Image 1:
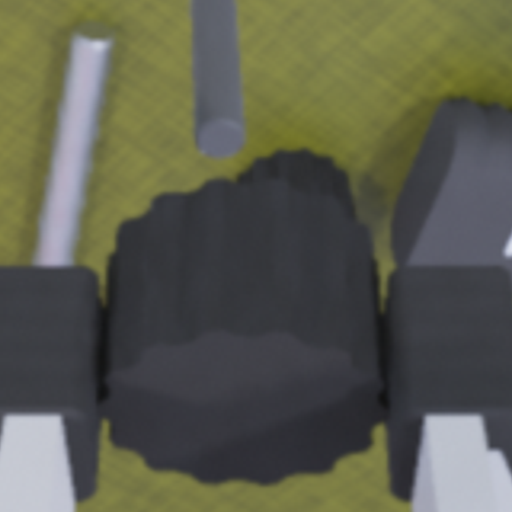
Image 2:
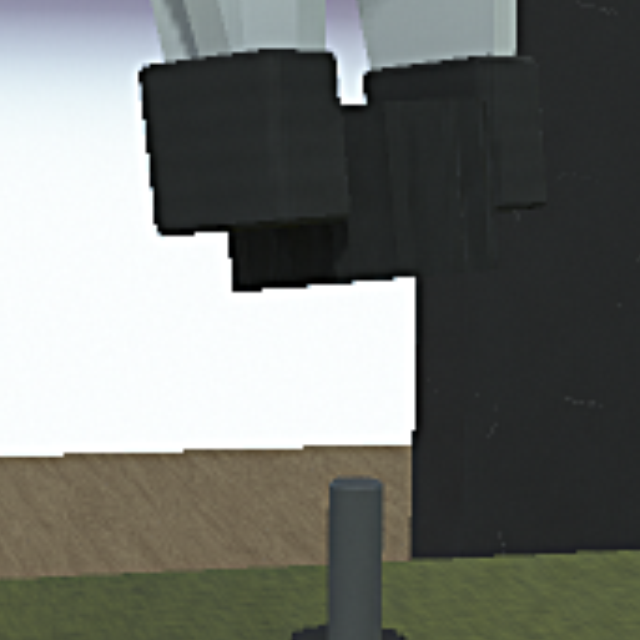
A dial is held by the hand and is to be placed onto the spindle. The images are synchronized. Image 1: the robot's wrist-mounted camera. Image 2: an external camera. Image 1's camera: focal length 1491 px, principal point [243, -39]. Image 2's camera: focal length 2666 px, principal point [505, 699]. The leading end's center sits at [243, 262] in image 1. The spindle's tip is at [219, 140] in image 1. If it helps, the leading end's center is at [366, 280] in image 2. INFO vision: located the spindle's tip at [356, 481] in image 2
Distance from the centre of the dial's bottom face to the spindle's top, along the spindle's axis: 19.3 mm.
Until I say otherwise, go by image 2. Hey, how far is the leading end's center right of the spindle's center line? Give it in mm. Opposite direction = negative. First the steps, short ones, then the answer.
Leading end at [366, 280], spindle at [356, 481]
Gap along the axis ≈ 19.3 mm
Pushed straight on, it lands at [363, 486]
Its miss has a component of 7.3 px right
Scale that way ≈ 10.6 px/mm
Offset = 7.3 / 10.6 = 0.7 mm
Final answer: 0.7
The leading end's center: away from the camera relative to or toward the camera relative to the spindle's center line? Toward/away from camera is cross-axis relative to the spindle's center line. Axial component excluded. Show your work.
Image 2: leading end at [366, 280], spindle at [356, 481]
Image 1: leading end at [243, 262], spindle at [219, 140]
Let g be the gap along the axis, d the offset away from image 2's camera, and s the offset to the right in image 2
s ≈ 0.7 mm
In image 2 it looks 18.4 mm out along the axis: 0.98 g + 0.21 d = 18.4
In image 1 it looks 1.6 mm across the axis (right is positive): -0.86 d - 0.51 s = 1.6
Solving: g = 19.3 mm, d = -2.3 mm
Final answer: Toward
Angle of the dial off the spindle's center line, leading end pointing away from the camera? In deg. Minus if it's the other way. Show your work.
If it were straight, the dial would be seen about 82° from end-on
It's seen about 89° from end-on
Its tail end leans 89 - 82 = 7° away from the camera, so its leading end points toward the camera
Final answer: -7
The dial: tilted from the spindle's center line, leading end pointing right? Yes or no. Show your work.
Leading end at [366, 280]
10 mm back along its center line: [356, 170]
If it were straight, that would be at [368, 170]
The difference has a component of 12.2 px left
At about 10.99 px/mm, that's 12.2 / 10.99 = 1.1 mm
Its tail end leans asin(1.1 / 10) = 6° that way, so its leading end points right
Final answer: Yes
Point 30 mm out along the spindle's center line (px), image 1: [230, 368]
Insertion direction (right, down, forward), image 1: [-0.04, -0.55, 0.83]
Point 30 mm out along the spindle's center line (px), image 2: [361, 159]
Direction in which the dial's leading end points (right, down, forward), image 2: [0.09, 0.98, 0.17]
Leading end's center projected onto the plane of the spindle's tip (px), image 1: [234, 126]
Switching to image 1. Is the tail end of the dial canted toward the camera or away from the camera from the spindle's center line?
Away
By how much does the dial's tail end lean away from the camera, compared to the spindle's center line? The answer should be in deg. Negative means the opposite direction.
9
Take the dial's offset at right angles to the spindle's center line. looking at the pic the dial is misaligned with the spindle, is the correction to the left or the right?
to the left
